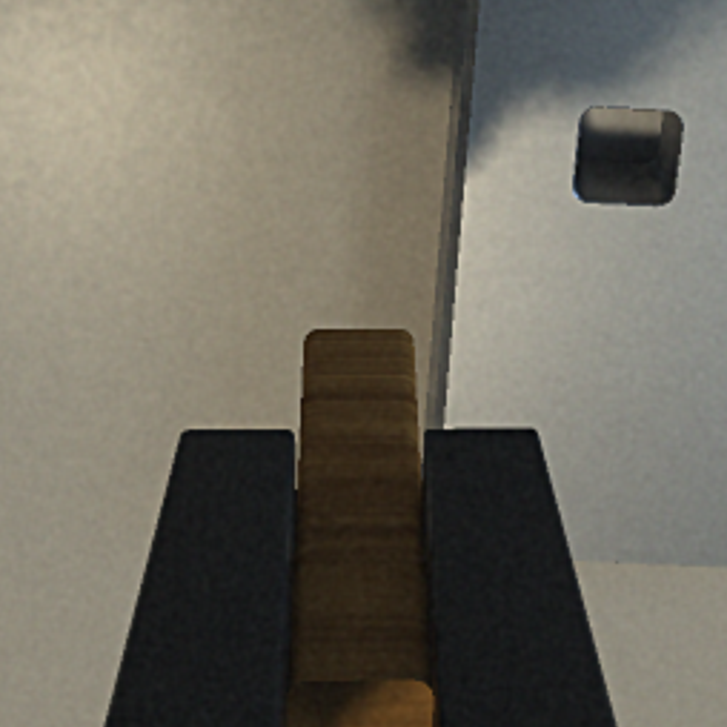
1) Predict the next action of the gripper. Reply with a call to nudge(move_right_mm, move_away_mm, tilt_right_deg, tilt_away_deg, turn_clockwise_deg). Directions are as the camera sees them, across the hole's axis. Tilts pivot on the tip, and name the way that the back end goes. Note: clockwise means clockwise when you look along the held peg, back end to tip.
nudge(25.4, -2.9, 1, -3, 4)
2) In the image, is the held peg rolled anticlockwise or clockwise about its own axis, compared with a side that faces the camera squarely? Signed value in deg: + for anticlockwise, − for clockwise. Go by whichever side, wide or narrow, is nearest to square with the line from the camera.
0
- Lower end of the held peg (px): (359, 376)
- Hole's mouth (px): (627, 157)
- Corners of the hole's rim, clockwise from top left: (582, 107), (683, 112), (671, 205), (572, 200)
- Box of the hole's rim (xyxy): [572, 107, 683, 205]
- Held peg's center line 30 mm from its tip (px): (359, 622)
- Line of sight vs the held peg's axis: 32 deg
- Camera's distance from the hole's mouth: 18.1 cm
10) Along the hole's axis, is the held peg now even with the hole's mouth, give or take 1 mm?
No
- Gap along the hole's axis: 28 mm
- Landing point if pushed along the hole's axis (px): (358, 229)
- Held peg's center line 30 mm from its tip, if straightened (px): (360, 603)
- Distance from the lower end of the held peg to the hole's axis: 26 mm
